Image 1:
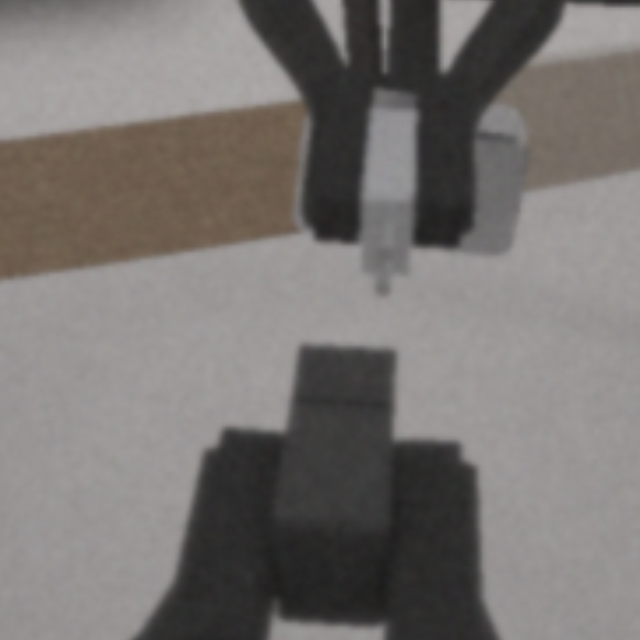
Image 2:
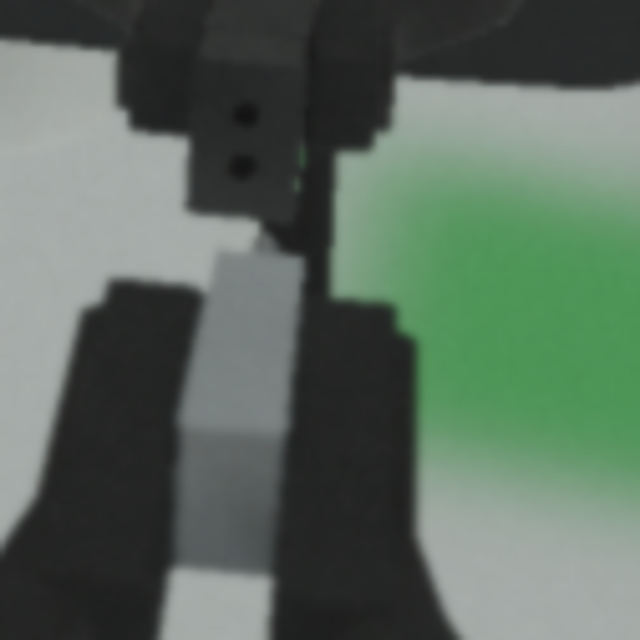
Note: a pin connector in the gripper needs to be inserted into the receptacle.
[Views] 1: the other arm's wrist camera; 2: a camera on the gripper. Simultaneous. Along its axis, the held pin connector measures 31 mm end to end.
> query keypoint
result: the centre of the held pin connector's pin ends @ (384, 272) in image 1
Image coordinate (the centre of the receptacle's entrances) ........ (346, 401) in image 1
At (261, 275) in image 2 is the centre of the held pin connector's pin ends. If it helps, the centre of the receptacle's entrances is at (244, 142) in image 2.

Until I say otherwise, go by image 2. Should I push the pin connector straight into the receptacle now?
No. Shift the pin connector 3.4 mm left and 2.8 mm towards the camera. Then push it straight in.
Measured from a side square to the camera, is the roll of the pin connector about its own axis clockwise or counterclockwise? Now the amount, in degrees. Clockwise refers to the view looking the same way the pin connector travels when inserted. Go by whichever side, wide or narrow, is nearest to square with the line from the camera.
Counterclockwise, 4 degrees
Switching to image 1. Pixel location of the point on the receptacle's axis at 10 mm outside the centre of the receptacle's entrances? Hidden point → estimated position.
(352, 341)
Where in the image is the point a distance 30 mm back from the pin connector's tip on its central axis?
(392, 147)
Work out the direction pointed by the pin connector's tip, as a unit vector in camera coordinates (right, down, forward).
[-0.02, 0.41, -0.91]
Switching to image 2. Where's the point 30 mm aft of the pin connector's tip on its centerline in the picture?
(227, 495)
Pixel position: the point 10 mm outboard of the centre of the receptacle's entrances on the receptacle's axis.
(234, 188)
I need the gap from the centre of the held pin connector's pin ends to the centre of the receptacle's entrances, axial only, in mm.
19.0 mm
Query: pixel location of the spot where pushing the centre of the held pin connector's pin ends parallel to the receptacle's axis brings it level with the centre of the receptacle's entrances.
(277, 178)
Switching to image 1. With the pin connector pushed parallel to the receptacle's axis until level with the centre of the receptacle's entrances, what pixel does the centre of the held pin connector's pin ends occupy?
(377, 380)
